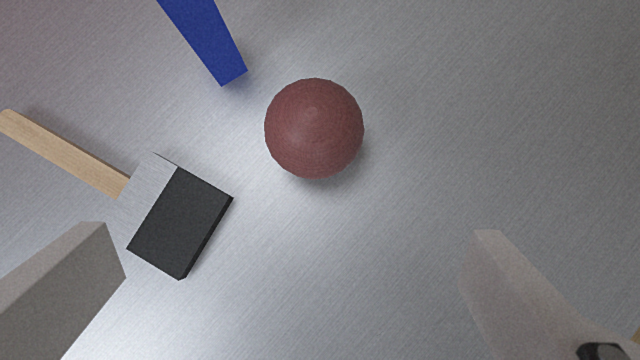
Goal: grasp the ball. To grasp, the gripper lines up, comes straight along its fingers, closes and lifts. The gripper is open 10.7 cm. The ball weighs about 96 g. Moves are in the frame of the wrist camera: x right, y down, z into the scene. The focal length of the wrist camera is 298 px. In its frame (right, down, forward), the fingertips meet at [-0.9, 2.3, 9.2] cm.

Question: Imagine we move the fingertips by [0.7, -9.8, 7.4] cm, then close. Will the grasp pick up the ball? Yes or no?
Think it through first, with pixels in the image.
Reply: Open fingertips: [218, 43] and [411, 46]
Their height above the table: 7.7 cm
Way in: clear.
Between the pads: nothing. They close 1.2 cm to the side of it.
Answer: No

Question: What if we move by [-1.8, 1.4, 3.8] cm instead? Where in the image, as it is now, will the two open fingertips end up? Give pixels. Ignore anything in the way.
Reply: [135, 263] and [381, 269]

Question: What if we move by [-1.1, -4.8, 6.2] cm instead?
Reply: [177, 131] and [383, 134]

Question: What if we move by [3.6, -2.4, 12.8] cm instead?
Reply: [284, 177] and [429, 179]

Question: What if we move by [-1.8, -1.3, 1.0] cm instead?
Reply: [84, 207] and [395, 214]
